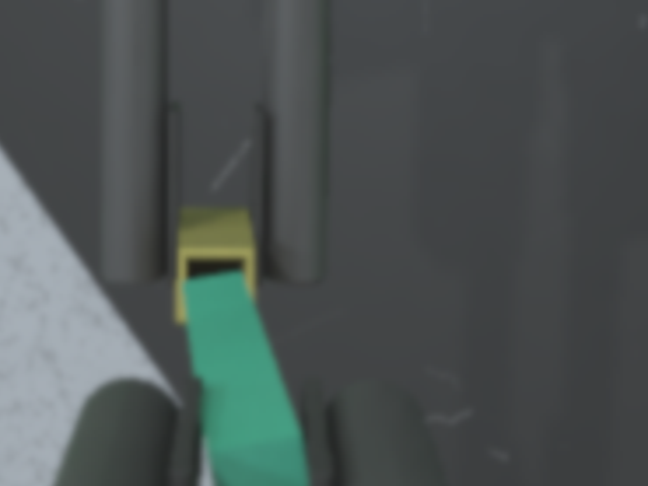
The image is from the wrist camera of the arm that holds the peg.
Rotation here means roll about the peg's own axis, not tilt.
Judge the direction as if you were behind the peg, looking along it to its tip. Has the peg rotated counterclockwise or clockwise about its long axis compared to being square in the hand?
counterclockwise
